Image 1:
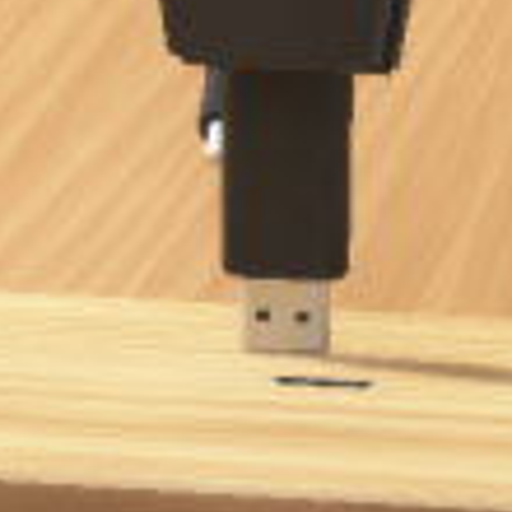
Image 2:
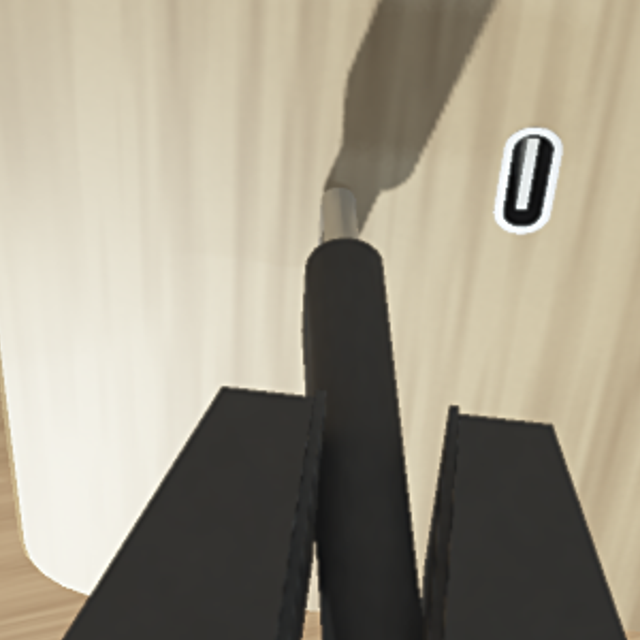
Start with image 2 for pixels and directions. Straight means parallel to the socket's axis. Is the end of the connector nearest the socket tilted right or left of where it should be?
left
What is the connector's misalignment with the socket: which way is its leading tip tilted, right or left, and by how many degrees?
Left, 6 degrees
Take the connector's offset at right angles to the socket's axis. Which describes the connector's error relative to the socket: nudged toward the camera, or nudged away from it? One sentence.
It's nudged away from the camera.
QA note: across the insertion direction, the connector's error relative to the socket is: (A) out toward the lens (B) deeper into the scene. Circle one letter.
B
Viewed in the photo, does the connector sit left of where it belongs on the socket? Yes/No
Yes
